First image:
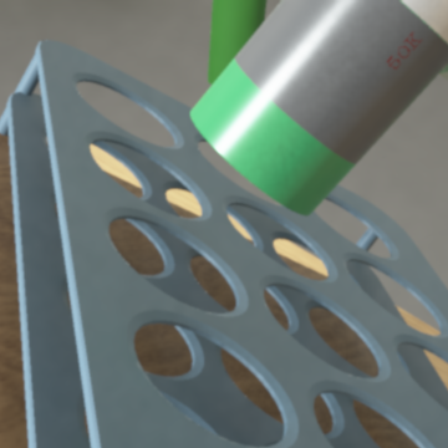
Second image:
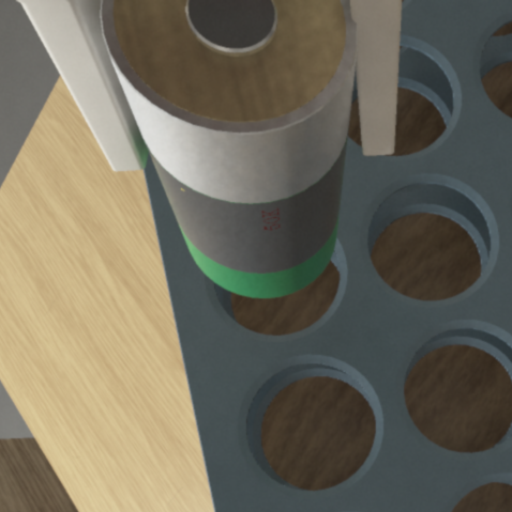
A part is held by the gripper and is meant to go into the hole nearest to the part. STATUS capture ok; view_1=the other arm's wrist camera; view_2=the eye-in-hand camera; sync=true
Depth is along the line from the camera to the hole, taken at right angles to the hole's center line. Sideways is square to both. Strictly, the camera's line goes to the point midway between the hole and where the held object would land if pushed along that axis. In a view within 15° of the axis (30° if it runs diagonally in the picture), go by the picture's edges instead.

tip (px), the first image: [250, 163]
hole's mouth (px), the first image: [176, 259]
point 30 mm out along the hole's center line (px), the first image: [252, 148]
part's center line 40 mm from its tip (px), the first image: [384, 8]
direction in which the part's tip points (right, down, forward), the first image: [-0.62, 0.71, 0.34]
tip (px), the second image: [262, 228]
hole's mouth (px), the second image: [276, 272]
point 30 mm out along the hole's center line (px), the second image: [252, 226]
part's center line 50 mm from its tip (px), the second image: [241, 75]
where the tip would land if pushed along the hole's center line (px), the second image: [282, 269]
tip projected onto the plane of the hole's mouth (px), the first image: [183, 261]
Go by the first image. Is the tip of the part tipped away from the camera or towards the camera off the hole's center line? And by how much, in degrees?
towards, 5°
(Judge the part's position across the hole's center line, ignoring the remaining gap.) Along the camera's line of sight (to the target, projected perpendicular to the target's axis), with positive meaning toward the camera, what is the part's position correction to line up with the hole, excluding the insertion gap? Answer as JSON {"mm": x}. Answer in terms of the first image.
{"mm": 1.2}
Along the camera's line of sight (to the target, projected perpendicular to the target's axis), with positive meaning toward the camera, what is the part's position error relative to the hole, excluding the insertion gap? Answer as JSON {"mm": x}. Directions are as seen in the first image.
{"mm": -1.2}
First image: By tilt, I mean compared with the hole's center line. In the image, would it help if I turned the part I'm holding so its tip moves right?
Yes
